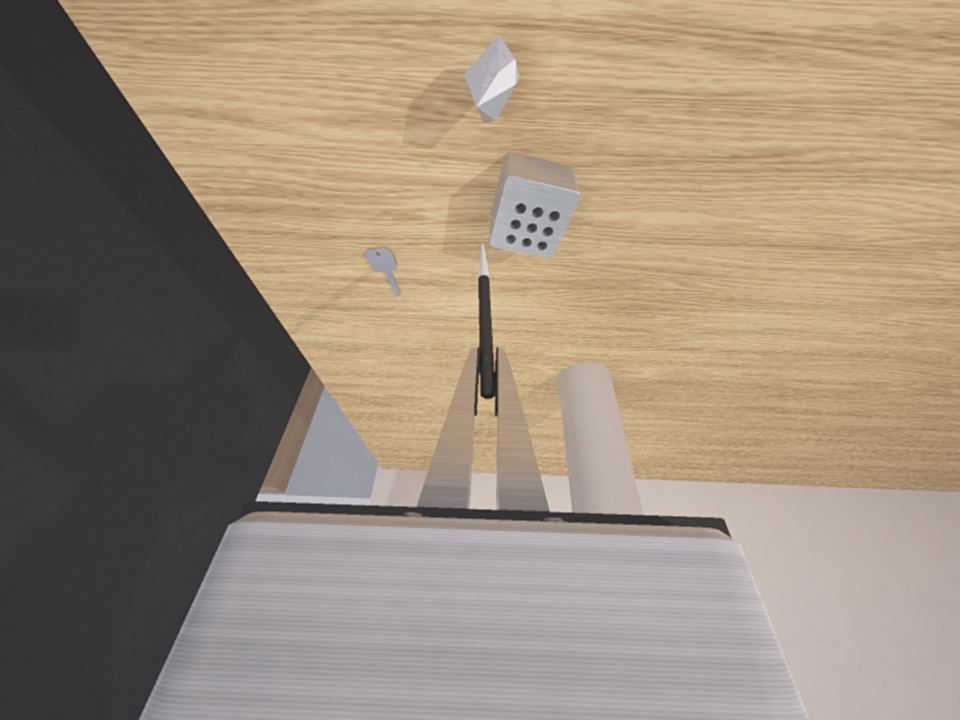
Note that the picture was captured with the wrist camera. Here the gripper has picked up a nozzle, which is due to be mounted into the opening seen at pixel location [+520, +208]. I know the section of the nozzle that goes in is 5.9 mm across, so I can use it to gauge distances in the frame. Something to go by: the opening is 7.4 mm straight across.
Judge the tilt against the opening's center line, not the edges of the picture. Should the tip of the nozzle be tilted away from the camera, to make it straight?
No
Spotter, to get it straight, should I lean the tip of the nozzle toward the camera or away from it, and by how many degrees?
Toward the camera, 3°
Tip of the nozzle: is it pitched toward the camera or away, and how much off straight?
Away, 3°
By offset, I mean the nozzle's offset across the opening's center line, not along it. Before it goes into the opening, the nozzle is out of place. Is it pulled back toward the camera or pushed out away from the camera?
Pushed out
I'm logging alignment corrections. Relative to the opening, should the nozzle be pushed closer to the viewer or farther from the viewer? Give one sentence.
It should be pushed closer to the viewer.
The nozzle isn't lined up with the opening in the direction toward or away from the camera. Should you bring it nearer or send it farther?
Nearer
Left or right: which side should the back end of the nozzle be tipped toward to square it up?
Left
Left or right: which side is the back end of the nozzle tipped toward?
Right
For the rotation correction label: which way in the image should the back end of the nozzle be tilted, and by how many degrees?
Left, 3°
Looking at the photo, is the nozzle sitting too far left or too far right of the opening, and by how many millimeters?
Too far left, 23.4 mm
